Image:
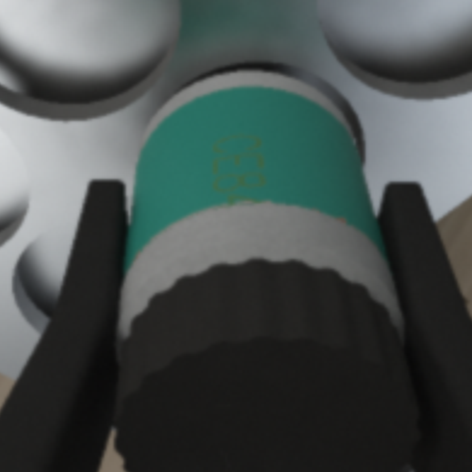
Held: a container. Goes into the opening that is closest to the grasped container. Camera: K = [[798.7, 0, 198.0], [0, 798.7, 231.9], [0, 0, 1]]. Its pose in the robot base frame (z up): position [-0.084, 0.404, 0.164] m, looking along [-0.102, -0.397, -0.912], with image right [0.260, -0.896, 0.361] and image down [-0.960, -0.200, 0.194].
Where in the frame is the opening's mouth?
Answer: (253, 162)

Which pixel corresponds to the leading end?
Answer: (246, 163)

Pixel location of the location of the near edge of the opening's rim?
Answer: (246, 62)

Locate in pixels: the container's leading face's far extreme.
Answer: (252, 237)

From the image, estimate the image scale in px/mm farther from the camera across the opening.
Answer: 4.9

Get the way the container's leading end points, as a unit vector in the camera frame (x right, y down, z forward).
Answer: [0.01, -0.63, 0.78]

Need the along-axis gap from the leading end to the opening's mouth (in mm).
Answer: 1.3 mm

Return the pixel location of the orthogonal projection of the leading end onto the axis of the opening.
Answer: (254, 166)

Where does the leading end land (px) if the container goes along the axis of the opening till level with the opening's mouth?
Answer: (245, 159)

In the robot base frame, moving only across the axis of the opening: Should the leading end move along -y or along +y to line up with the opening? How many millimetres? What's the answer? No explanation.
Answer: -y, 1.5 mm

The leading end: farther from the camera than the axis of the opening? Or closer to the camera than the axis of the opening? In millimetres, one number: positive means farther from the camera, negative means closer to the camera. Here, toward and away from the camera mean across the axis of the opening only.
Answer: -0.7

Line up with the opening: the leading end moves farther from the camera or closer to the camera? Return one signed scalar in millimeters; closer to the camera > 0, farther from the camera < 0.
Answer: -0.7

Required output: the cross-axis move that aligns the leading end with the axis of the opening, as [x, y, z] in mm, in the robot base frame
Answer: [-0.1, -1.5, 0.3]

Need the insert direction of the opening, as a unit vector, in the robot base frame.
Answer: [0.53, -0.19, -0.83]
